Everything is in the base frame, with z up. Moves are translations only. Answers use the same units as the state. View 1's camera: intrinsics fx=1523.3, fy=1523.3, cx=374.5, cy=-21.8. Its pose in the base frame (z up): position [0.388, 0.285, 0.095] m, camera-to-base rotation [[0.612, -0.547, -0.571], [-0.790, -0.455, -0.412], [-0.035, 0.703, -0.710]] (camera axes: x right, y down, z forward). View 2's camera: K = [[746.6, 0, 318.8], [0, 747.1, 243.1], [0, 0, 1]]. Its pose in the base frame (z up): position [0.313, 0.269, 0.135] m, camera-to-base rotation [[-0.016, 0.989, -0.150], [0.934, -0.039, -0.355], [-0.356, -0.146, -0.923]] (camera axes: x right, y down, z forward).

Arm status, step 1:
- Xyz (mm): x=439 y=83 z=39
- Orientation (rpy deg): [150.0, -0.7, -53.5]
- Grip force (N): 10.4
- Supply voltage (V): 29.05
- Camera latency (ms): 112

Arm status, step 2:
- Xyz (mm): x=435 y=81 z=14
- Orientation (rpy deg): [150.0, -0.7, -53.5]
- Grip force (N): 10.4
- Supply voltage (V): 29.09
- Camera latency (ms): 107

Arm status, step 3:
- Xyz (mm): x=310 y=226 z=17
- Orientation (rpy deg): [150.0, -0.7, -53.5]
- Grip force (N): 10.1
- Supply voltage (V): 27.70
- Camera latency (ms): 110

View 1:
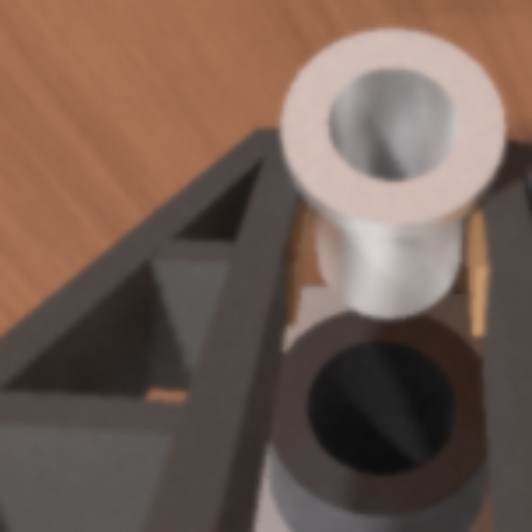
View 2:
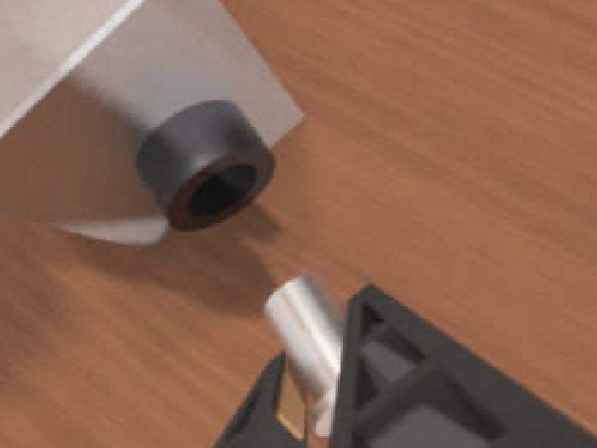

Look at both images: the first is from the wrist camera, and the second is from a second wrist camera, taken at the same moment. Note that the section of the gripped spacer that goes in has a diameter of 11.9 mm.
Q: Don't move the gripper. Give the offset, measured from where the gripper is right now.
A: x=0 y=0 z=0
